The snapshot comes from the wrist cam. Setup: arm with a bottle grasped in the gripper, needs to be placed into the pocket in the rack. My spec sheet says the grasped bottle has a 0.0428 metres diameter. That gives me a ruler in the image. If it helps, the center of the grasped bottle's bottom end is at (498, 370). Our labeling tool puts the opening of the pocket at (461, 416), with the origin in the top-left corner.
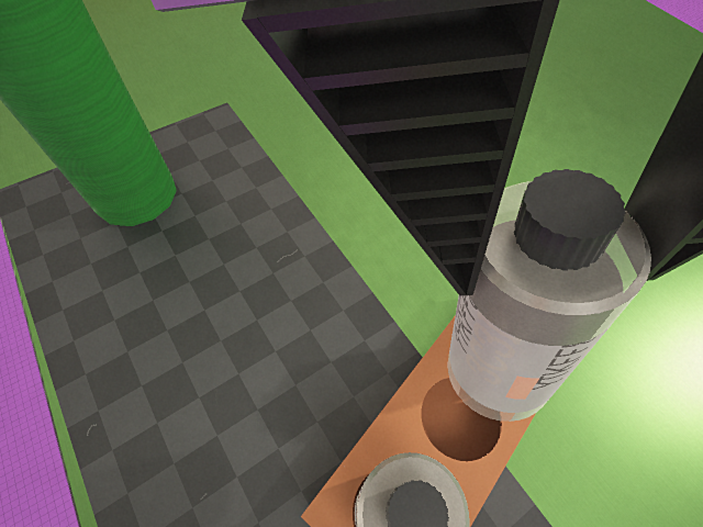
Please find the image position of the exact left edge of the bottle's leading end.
(452, 372)
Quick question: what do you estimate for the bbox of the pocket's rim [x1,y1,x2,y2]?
[421, 376, 501, 461]
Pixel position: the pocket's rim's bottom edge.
(466, 461)
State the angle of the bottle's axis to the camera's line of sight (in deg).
24
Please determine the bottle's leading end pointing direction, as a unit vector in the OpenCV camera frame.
[0.10, 0.58, 0.81]
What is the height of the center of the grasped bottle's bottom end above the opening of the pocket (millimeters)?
70.5
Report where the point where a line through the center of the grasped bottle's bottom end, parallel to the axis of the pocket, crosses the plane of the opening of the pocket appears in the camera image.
(460, 406)
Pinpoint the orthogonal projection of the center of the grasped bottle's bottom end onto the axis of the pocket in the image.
(500, 384)
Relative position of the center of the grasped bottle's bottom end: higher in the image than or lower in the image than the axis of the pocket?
higher
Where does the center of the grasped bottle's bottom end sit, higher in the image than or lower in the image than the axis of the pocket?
higher
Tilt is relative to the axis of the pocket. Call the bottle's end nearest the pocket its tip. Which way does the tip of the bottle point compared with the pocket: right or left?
Right
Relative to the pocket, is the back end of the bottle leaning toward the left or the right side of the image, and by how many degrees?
Toward the left side, 7 degrees
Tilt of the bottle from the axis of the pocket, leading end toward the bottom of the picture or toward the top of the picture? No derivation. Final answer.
down
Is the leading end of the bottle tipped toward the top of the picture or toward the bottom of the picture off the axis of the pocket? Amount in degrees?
5° down
